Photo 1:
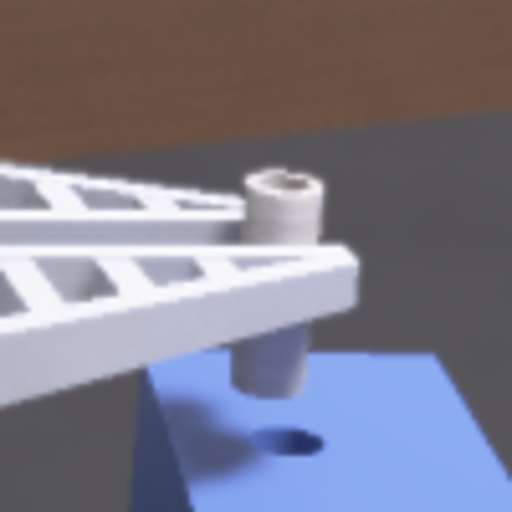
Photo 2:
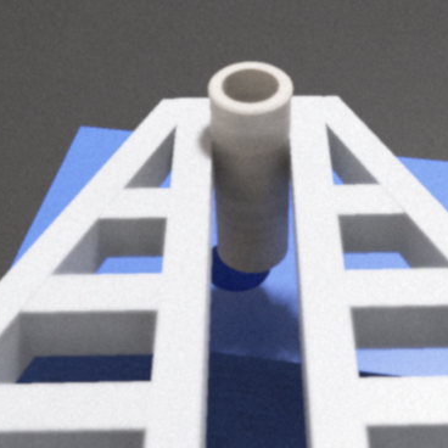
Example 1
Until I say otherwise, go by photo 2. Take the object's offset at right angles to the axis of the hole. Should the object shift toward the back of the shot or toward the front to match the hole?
Toward the back
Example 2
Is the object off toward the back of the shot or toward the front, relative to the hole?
Toward the front
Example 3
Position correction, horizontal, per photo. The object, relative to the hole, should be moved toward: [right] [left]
Left
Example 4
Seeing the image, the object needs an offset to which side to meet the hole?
The left
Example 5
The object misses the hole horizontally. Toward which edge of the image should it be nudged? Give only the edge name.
left
